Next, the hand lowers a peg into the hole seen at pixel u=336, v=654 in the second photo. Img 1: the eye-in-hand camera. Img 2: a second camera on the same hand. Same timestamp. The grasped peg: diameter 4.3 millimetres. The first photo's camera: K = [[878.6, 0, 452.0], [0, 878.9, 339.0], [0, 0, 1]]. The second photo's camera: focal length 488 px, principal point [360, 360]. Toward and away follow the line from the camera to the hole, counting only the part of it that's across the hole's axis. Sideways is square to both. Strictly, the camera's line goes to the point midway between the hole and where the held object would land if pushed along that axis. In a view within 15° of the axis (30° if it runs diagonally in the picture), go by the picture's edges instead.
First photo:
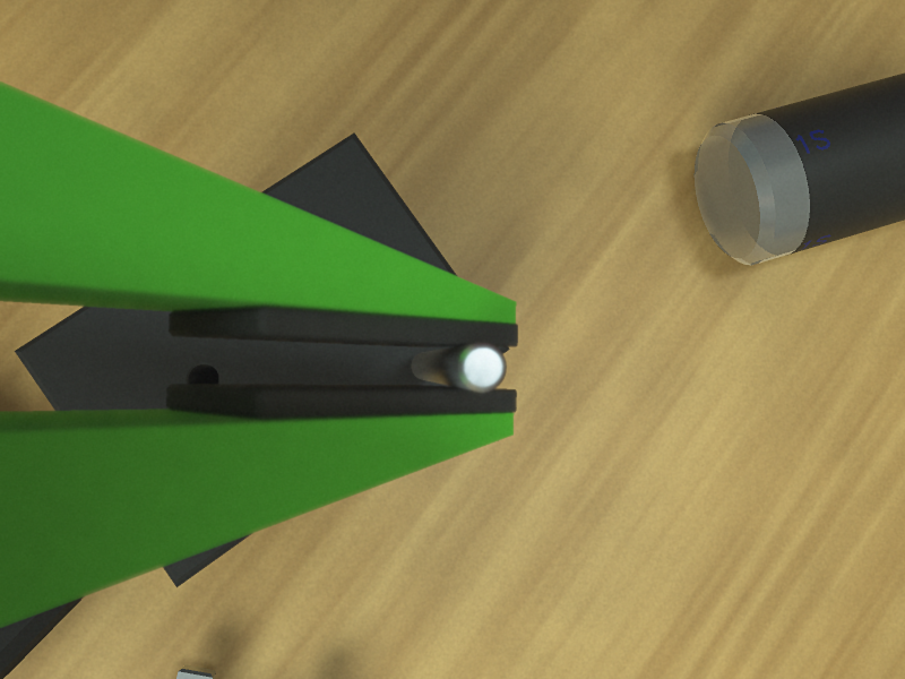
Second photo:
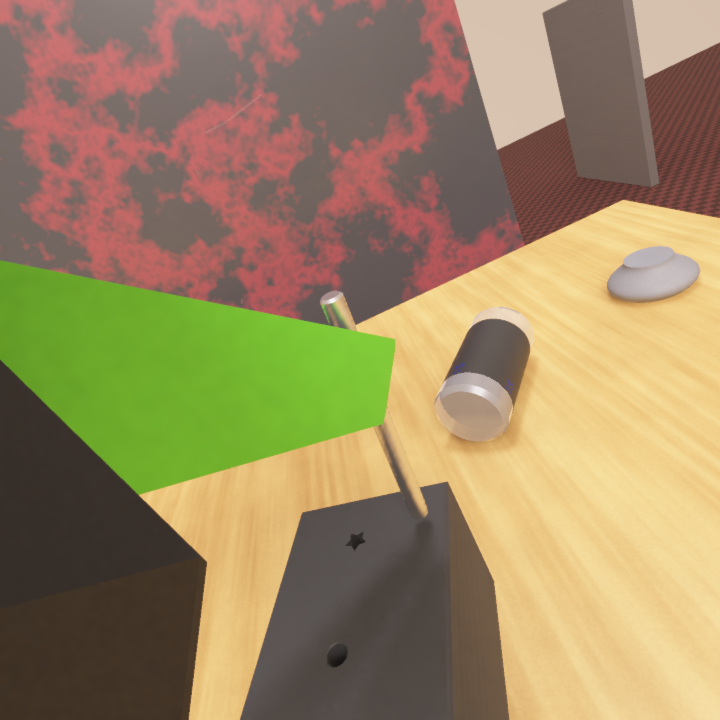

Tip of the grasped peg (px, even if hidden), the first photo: [425, 366]
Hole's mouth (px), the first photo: [203, 379]
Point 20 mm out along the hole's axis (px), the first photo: [176, 365]
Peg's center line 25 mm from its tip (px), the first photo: [442, 366]
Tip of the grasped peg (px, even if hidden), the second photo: [419, 513]
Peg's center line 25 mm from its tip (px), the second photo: [387, 435]
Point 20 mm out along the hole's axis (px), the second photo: [290, 594]
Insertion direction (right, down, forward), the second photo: [0.40, 0.81, 0.43]
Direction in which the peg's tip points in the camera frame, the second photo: [0.33, 0.80, 0.50]
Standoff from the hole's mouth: 3.9 mm
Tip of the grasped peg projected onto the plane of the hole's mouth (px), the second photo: [425, 524]
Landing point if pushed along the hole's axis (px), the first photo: [423, 368]

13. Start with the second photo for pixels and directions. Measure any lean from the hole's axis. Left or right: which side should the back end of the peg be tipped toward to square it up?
Left

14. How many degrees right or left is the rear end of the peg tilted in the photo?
3° right.

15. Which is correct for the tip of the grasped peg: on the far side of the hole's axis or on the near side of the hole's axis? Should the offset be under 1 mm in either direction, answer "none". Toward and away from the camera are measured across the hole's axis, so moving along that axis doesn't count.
Far side

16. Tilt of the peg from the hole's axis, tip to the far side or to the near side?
Far side

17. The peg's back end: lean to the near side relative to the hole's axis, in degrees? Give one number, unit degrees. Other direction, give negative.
5

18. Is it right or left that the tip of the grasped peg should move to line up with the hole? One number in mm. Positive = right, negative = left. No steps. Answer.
-30.8

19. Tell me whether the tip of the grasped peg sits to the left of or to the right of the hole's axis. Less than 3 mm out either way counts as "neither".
Right

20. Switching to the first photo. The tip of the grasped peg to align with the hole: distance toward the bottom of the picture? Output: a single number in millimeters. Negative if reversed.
2.0

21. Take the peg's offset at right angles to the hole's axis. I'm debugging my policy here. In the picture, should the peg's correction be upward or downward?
Downward

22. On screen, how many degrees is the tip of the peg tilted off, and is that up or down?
6°, up

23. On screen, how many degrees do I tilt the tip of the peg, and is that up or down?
6°, down
